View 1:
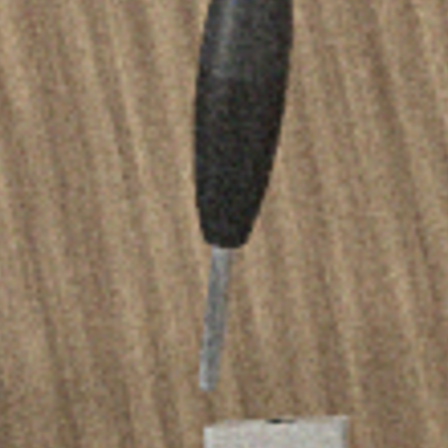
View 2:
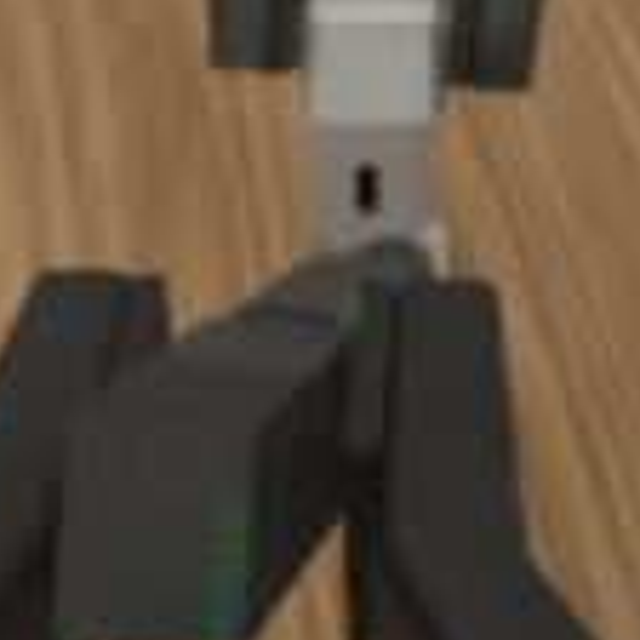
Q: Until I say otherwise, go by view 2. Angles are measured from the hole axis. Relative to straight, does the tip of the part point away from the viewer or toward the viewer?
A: away
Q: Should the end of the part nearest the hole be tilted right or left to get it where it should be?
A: left
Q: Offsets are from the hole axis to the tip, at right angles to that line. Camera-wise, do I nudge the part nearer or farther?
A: nearer
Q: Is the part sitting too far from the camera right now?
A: Yes
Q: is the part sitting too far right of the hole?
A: yes
